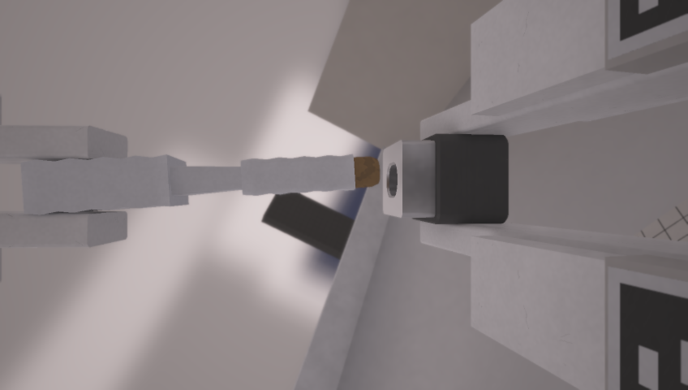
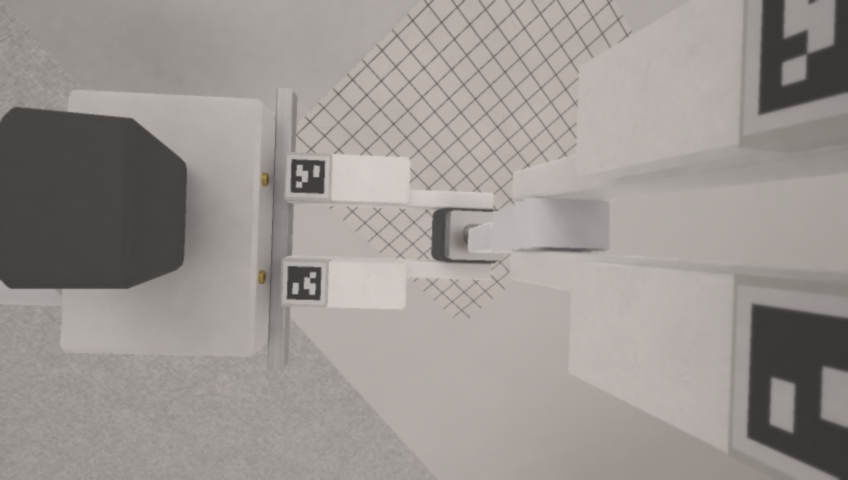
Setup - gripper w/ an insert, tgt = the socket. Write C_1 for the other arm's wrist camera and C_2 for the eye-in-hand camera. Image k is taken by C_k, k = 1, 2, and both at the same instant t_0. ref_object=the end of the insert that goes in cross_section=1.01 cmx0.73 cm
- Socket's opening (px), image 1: (391, 180)
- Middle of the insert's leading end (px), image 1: (375, 171)
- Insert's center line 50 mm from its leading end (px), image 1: (155, 183)
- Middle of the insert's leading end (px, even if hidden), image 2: (481, 241)
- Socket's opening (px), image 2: (477, 235)
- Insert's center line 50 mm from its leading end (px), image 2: (532, 231)
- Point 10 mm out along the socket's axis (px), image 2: (486, 235)
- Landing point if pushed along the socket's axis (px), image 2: (477, 241)
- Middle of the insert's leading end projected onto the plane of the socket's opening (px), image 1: (391, 171)
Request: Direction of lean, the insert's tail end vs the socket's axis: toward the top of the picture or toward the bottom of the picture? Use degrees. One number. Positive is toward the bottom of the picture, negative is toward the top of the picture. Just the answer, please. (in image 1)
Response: 3
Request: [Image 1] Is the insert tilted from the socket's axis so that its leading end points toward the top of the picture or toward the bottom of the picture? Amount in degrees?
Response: Up, 3°
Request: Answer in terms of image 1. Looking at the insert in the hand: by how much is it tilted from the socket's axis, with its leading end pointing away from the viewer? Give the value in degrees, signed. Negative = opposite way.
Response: 4
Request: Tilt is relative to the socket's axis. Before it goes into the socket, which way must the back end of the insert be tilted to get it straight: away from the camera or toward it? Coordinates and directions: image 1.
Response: The back end must be tilted 4° away from the camera.
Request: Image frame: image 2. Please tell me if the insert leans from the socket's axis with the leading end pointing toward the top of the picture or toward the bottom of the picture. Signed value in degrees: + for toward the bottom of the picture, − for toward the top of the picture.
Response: 4
